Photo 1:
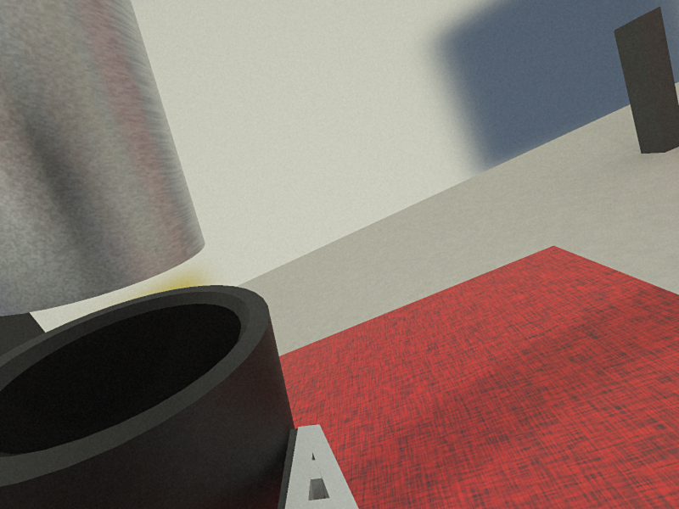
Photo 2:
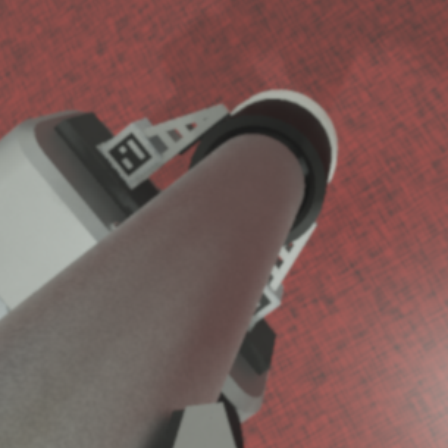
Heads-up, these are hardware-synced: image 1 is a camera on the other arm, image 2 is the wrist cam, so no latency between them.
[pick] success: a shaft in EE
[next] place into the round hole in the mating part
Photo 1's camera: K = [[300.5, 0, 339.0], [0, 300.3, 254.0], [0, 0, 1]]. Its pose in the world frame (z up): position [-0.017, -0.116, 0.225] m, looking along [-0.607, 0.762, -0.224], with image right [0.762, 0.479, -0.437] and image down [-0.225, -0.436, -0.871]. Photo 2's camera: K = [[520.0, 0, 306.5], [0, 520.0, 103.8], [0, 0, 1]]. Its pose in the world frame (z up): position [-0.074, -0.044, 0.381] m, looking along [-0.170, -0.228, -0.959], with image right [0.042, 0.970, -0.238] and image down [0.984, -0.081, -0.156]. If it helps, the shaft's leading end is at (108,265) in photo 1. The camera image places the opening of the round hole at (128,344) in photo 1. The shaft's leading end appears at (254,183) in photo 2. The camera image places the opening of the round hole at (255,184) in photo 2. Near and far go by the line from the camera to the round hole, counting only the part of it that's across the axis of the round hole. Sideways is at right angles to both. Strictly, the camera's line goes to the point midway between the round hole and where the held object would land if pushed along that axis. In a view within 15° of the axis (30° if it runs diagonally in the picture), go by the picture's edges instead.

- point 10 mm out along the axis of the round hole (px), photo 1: (107,289)
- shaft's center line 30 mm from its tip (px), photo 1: (18,59)
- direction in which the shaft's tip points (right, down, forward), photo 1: [0.14, 0.93, 0.34]
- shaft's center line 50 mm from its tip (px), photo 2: (199,255)
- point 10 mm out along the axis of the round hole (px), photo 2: (249,193)
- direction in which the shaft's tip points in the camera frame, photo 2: [0.13, -0.15, 0.98]
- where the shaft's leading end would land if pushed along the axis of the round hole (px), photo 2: (262,171)
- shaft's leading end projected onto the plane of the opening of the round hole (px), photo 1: (133,331)
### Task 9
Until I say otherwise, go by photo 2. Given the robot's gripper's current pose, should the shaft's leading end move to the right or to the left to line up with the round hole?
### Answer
left
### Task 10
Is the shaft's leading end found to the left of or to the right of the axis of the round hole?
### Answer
right
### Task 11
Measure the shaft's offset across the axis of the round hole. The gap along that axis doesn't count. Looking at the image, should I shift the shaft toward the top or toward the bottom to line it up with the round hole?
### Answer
Shift it toward the bottom of the image.
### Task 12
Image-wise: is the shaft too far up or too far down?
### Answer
Too far up
